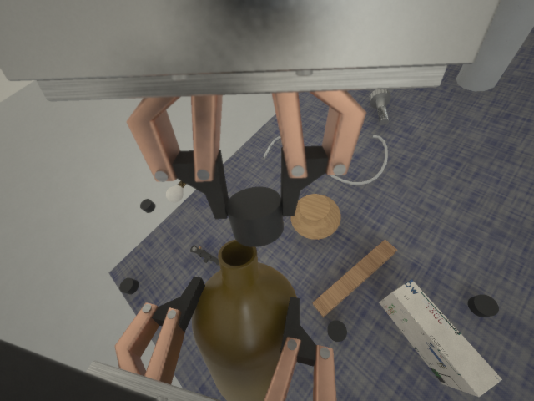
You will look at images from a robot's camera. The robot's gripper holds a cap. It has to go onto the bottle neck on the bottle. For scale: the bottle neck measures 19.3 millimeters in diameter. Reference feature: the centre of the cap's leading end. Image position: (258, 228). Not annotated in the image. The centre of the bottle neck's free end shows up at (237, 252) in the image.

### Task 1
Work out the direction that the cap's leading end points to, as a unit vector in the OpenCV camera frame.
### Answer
[0.13, 0.81, 0.57]
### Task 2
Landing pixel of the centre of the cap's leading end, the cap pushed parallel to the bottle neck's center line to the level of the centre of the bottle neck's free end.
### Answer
(259, 247)
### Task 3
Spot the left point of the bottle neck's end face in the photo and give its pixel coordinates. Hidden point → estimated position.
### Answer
(217, 255)
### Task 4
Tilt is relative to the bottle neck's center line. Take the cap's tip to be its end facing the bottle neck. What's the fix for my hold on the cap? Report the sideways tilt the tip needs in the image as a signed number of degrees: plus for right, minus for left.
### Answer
-5°
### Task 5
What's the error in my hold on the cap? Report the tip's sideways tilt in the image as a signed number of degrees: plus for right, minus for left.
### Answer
5°
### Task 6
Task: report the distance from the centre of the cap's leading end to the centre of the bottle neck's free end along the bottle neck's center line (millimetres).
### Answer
13.2
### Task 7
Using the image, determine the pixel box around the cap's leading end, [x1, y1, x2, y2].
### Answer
[233, 212, 283, 247]
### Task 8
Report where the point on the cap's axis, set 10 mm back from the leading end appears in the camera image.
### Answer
(255, 211)
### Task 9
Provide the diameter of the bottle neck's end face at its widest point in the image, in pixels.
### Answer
40
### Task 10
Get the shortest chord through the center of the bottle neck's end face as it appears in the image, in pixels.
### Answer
30
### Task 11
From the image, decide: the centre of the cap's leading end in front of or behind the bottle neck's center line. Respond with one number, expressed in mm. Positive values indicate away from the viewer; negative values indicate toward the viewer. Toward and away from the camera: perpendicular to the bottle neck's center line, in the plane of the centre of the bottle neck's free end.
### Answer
1.4
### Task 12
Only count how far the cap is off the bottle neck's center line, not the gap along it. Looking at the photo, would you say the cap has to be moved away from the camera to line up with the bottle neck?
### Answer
No
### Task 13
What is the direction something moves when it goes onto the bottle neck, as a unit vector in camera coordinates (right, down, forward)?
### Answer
[0.03, 0.80, 0.60]
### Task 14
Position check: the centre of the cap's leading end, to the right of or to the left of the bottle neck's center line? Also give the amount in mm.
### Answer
11.2 mm right
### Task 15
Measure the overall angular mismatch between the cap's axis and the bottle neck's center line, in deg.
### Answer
6
